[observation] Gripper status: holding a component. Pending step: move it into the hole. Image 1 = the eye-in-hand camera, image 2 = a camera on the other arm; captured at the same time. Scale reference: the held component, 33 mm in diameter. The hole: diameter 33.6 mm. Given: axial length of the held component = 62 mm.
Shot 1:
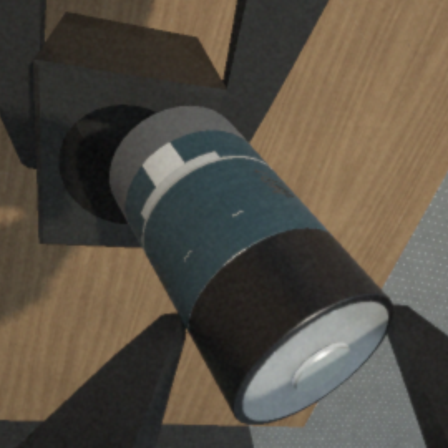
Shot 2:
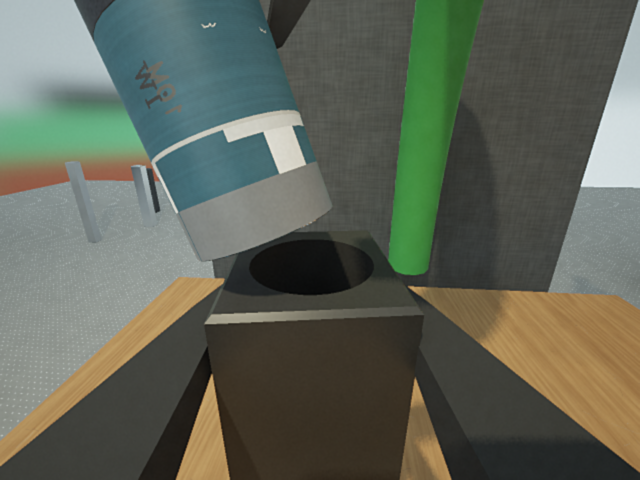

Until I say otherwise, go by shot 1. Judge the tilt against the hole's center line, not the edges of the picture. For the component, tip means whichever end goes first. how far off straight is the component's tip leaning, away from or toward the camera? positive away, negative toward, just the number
-12.3°
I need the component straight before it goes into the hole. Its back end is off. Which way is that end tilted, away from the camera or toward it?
Away from the camera.
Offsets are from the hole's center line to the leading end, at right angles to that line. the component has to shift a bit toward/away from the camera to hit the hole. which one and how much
away, 4.8 mm
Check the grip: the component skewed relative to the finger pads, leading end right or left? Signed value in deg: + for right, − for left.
-29.6
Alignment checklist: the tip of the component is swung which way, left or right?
left
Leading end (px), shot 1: (178, 167)
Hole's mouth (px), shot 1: (129, 168)
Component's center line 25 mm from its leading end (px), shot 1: (225, 232)
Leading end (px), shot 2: (267, 231)
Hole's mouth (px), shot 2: (311, 261)
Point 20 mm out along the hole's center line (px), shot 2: (311, 189)
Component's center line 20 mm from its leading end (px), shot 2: (232, 148)
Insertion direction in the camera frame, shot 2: [0.00, 0.94, 0.35]
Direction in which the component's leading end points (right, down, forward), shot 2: [0.34, 0.92, 0.21]
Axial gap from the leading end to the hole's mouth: 0.0117 m
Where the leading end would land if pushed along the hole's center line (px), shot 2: (269, 275)
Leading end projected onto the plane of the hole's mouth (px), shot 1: (175, 149)
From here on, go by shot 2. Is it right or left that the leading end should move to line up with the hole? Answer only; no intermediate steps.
Right
